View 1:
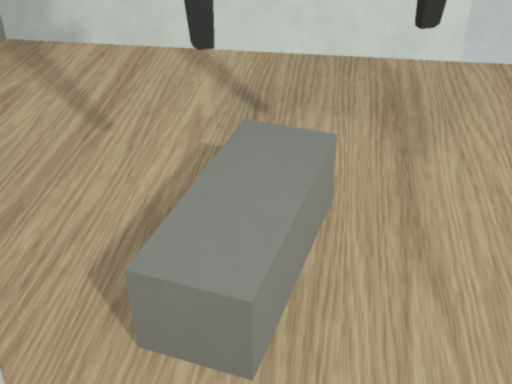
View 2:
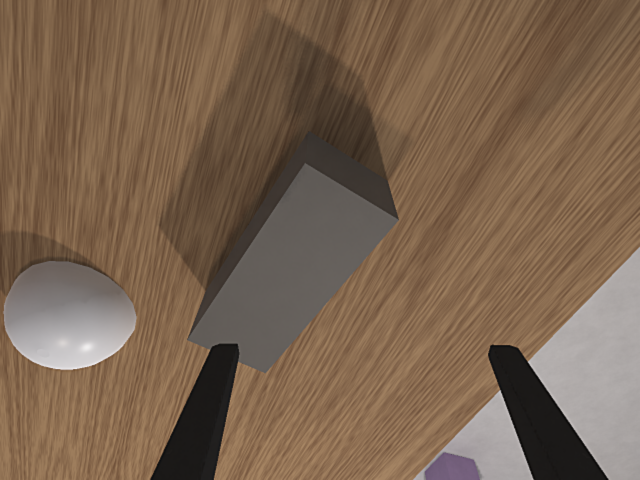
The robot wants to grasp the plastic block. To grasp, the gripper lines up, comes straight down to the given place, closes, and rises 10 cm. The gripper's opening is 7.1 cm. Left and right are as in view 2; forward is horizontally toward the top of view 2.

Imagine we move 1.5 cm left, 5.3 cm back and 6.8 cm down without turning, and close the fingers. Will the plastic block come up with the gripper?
No.

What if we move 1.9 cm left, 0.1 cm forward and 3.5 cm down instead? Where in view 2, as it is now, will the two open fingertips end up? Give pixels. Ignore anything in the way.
(204, 270) and (404, 271)

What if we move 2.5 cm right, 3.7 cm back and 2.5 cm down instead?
(325, 367) and (511, 368)

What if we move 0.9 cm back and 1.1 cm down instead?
(248, 341) and (471, 342)

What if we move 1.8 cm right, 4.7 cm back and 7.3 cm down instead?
(312, 304) and (457, 304)

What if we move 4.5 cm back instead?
(252, 440) and (460, 441)
